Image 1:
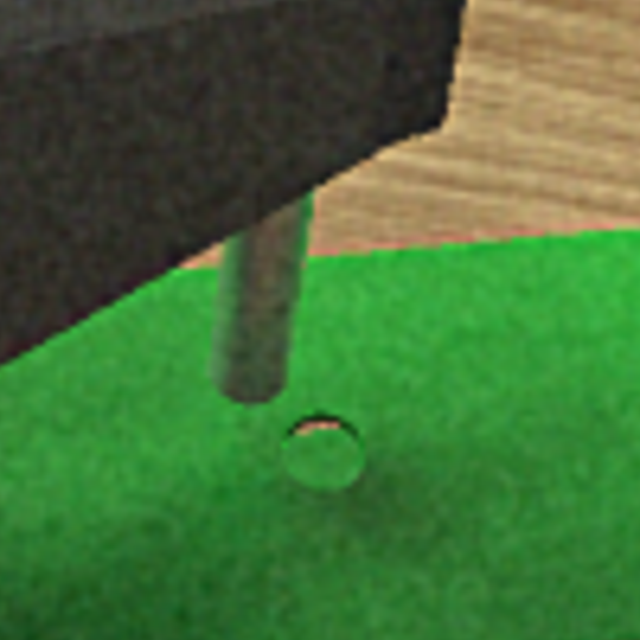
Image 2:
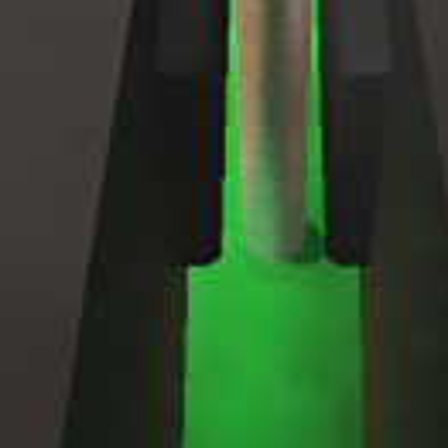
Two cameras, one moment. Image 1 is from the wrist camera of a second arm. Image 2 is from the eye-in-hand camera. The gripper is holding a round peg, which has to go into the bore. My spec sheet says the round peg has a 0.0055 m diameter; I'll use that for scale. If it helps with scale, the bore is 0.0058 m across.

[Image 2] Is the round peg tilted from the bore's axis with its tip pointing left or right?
right

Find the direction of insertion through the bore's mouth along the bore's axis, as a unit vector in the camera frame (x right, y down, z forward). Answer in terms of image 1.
[-0.05, 0.62, 0.78]

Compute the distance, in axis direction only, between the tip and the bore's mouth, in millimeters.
9

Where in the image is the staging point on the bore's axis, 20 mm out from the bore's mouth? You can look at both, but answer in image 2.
x=324, y=124

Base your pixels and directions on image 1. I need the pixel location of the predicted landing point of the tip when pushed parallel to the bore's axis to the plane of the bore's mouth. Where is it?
x=241, y=430

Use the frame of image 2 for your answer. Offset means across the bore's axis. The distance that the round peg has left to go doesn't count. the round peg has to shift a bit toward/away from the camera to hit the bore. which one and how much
away, 5 mm

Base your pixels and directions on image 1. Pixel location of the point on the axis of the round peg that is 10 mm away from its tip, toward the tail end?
x=260, y=284

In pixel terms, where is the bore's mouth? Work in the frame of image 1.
x=323, y=452

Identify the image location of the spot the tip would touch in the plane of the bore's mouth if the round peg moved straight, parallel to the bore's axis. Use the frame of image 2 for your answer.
x=266, y=280

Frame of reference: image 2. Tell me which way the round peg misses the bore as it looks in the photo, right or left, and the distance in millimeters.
Left, 3 millimeters

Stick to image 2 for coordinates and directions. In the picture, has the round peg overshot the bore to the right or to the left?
It has overshot to the left.

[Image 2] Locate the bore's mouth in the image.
x=301, y=239

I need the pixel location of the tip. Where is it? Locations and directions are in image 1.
x=249, y=370

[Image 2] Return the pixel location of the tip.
x=273, y=236

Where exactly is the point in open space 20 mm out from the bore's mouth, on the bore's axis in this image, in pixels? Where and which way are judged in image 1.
x=346, y=309

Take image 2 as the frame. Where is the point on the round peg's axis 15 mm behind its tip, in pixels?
x=273, y=136
